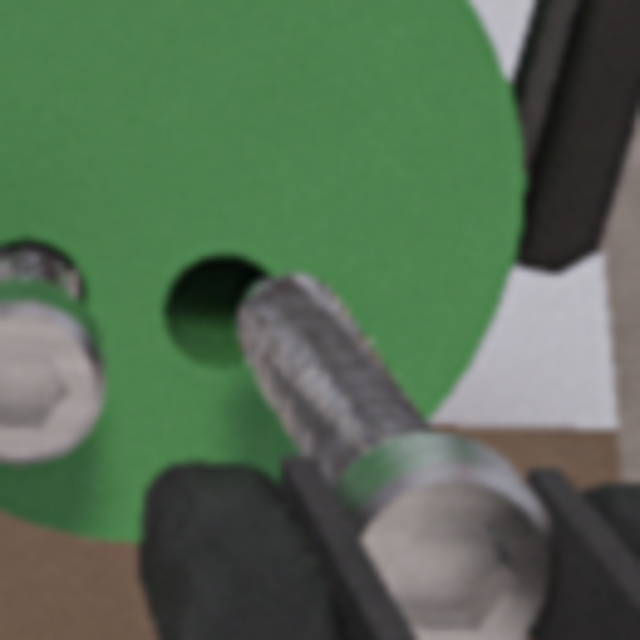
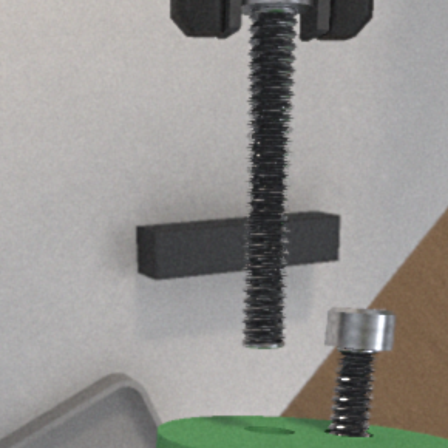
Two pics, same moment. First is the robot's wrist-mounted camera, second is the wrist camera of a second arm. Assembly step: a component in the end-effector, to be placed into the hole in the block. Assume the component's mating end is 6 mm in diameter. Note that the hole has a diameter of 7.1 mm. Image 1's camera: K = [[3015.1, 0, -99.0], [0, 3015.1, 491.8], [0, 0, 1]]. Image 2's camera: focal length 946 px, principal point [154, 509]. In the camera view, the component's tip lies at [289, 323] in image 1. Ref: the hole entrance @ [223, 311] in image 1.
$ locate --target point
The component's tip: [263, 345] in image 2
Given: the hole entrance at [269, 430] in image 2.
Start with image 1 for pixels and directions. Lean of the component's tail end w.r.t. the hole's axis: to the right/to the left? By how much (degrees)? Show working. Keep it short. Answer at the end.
Tip at [289, 323]
30 mm back along its center line: [385, 473]
If it were straight, that would be at [325, 514]
The difference has a component of 65.1 px to the right
At about 22.08 px/mm, that's 65.1 / 22.08 = 2.9 mm
Its tail end leans asin(2.9 / 30) = 6° that way, so its tip points to the left
=> 6° right
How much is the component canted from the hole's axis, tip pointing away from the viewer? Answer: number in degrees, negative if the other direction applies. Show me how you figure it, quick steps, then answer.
Tip at [289, 323]
30 mm back along its center line: [385, 473]
If it were straight, that would be at [325, 514]
The difference has a component of 29.1 px toward the viewer
At about 20.46 px/mm, that's 29.1 / 20.46 = 1.4 mm
Its tail end leans asin(1.4 / 30) = 3° that way, so its tip points away from the viewer
=> +3
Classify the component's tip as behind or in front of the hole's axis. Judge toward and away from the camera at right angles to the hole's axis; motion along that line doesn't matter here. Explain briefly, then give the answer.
Image 1: tip at [289, 323], hole at [223, 311]
Image 2: tip at [263, 345], hole at [269, 430]
Let g be the gap along the axis, d the offset away from image 1's camera, and s the offset to the right in image 1
s ≈ 3.6 mm
In image 1 it looks 1.1 mm out along the axis: 0.29 g + 0.96 d - 0.03 s = 1.1
In image 2 it looks 11.0 mm out along the axis: 0.99 g + 0.12 d - 0.07 s = 11.0
Solving: g = 11.6 mm, d = -2.3 mm
=> in front
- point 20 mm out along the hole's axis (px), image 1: [236, 419]
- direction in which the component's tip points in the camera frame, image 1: [-0.02, -0.28, 0.96]
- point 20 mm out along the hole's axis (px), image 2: [283, 282]
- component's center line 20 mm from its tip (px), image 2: [268, 185]
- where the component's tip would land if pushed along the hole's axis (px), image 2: [255, 433]
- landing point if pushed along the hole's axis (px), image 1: [278, 265]
